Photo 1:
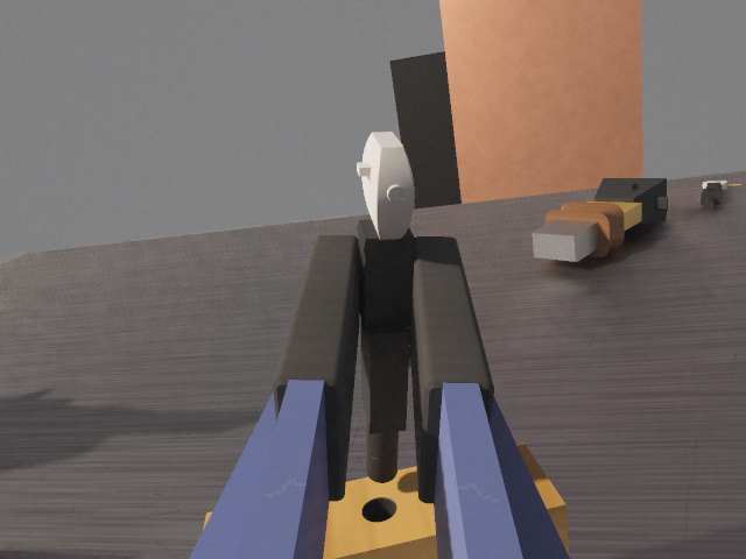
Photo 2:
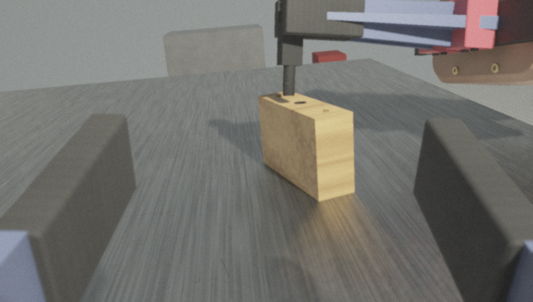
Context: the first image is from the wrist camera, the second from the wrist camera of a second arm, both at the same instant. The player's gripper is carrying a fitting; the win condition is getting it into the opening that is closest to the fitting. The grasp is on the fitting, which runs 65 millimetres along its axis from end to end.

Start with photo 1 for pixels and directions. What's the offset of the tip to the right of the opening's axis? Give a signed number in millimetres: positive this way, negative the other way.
1.8

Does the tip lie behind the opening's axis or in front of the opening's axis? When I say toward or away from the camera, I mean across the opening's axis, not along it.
Behind

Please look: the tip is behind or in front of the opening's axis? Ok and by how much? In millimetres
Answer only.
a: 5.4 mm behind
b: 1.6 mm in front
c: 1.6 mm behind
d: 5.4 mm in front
a
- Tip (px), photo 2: (288, 95)
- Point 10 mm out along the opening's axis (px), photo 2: (299, 83)
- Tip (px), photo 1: (381, 471)

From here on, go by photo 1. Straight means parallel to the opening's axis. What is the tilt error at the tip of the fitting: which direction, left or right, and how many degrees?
Left, 8°

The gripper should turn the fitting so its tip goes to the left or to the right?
So the tip goes to the right.

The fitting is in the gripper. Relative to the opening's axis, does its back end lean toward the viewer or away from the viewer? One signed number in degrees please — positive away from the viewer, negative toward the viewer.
-10
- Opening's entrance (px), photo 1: (379, 509)
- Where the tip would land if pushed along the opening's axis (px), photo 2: (289, 103)
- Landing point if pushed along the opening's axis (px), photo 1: (384, 488)
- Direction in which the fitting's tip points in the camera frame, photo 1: [0.00, 0.89, 0.46]
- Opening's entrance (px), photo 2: (300, 102)
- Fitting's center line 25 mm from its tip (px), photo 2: (290, 45)
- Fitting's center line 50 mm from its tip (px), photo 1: (385, 236)

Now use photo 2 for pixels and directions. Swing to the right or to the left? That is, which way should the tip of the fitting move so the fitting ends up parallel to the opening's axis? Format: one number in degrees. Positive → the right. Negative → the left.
5

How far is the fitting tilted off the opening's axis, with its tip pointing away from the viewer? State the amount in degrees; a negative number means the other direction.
-11

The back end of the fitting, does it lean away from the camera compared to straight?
Yes
